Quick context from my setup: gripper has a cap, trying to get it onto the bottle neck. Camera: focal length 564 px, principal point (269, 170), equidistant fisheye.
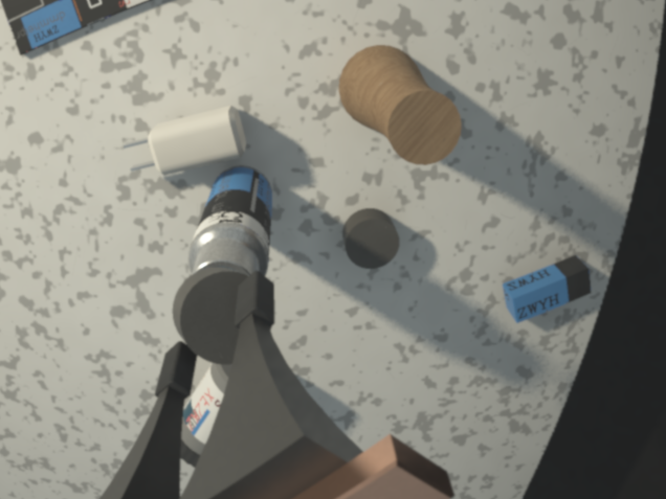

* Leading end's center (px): (215, 310)
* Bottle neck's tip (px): (222, 290)
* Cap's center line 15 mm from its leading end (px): (226, 317)
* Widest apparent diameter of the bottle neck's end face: 65 px
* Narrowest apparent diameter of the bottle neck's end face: 55 px
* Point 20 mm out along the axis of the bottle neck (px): (216, 318)
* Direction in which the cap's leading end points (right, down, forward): [-0.31, 0.09, 0.95]
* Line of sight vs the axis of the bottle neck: 30°
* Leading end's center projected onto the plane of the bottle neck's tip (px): (221, 281)
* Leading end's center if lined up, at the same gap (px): (216, 319)
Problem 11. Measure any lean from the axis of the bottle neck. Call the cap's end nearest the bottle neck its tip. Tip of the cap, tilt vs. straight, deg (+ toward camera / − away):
-26°
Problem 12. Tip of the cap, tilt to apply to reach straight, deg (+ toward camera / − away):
26°
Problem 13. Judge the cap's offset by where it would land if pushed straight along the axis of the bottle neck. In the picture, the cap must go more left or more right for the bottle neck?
More right
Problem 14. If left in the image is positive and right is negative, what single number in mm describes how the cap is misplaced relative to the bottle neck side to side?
+0.8 mm
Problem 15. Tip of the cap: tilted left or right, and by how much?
Left by 14°
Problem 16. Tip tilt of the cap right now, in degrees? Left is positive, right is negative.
+14°
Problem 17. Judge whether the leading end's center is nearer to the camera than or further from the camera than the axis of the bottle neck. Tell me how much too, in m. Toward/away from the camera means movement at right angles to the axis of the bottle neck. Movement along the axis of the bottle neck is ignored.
Nearer, 0.0037 m
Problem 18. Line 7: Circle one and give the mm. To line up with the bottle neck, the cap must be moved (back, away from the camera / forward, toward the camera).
Back, away from the camera, 3.7 mm
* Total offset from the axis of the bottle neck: 0.0037 m
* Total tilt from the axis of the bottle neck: 29°
